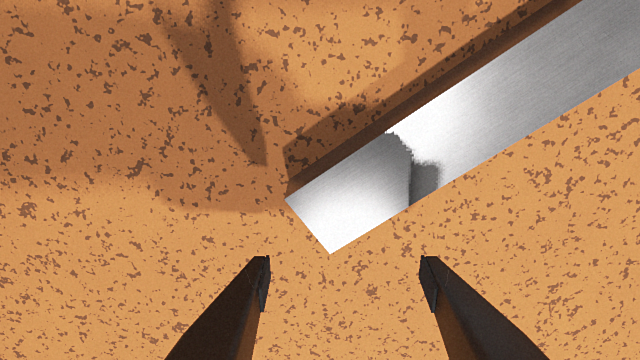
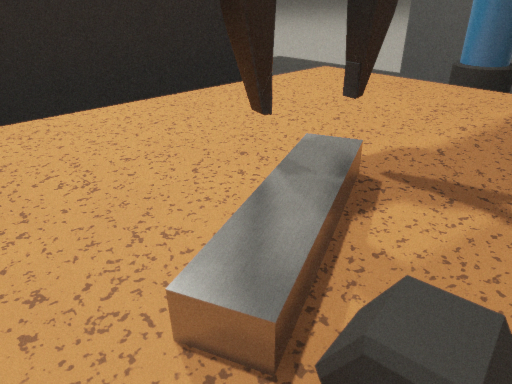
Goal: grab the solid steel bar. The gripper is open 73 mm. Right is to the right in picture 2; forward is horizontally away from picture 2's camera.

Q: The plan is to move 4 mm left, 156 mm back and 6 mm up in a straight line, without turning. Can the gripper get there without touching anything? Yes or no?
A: Yes
